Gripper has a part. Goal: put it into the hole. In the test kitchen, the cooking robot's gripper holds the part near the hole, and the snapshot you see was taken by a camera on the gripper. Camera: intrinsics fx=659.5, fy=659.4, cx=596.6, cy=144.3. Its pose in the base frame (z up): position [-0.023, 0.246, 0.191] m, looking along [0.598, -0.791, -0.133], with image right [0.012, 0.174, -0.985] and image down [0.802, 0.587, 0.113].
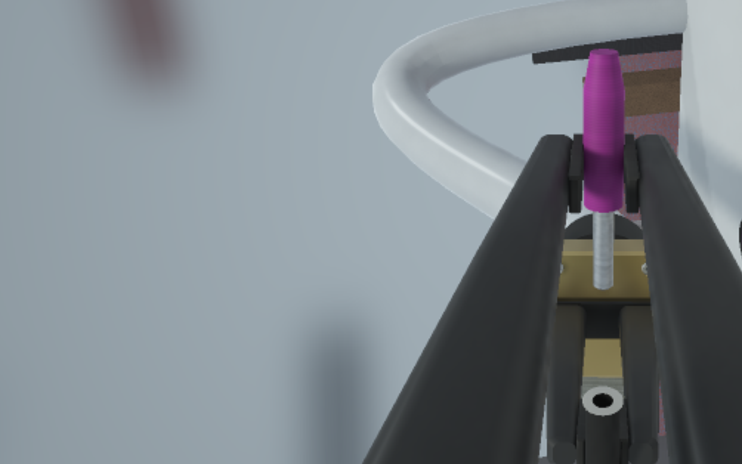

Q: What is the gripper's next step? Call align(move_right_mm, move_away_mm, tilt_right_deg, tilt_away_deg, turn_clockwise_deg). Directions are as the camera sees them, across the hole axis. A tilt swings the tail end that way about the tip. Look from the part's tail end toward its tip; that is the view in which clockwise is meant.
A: align(0.0, 0.0, 0, 0, 0)

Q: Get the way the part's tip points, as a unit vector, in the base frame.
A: [0.96, 0.28, 0.06]

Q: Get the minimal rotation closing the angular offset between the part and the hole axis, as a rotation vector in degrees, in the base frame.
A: [0, 0, 0]

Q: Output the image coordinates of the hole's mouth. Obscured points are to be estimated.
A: [602, 400]

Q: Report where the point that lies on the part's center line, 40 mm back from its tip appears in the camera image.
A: [604, 91]

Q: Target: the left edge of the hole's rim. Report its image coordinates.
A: [592, 400]

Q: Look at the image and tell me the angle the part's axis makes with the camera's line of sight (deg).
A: 58°

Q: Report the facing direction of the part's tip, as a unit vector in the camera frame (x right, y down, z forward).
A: [0.00, 0.94, 0.34]

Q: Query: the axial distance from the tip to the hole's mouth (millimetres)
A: 28.2 mm

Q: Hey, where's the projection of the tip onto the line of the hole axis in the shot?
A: [603, 286]

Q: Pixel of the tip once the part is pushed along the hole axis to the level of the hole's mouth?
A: [602, 400]

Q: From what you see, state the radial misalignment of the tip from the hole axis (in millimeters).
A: 0.0 mm
